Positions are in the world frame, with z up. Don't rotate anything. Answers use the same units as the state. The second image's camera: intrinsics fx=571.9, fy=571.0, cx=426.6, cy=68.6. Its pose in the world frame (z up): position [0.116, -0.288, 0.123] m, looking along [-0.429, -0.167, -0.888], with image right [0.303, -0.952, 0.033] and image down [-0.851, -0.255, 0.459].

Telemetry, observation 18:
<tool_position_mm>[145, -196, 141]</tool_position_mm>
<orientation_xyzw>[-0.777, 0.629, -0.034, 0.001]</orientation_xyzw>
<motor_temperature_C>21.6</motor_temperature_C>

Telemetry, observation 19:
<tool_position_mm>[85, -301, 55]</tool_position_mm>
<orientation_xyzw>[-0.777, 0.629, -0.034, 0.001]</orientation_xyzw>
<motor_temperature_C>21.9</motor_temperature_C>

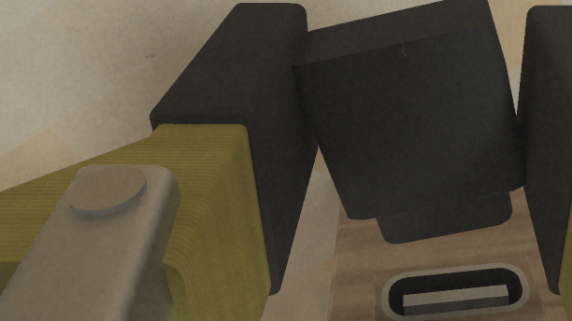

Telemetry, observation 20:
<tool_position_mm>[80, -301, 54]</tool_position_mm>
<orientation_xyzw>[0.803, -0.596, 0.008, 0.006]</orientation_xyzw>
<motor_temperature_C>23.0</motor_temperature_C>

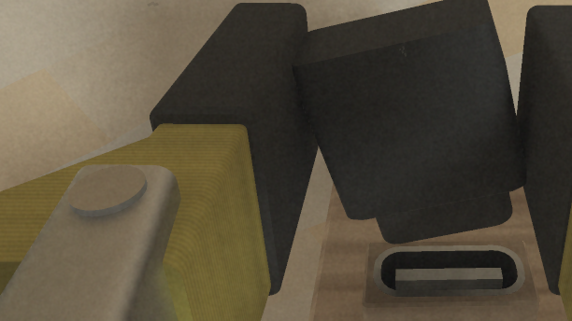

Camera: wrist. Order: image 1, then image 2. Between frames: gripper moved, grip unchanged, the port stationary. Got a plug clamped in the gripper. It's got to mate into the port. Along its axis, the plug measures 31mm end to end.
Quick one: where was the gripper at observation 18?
[145, -196, 141]

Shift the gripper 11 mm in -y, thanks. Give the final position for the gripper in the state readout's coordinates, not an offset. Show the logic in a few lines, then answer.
Now at [80, -301, 54]
Move by [0, -11, 0]
x: 80 + 0 = 80
y: -301 - 11 = -312
z: 54 + 0 = 54
Answer: [80, -312, 54]

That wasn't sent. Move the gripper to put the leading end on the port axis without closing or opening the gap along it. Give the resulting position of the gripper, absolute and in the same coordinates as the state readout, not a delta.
[80, -301, 58]
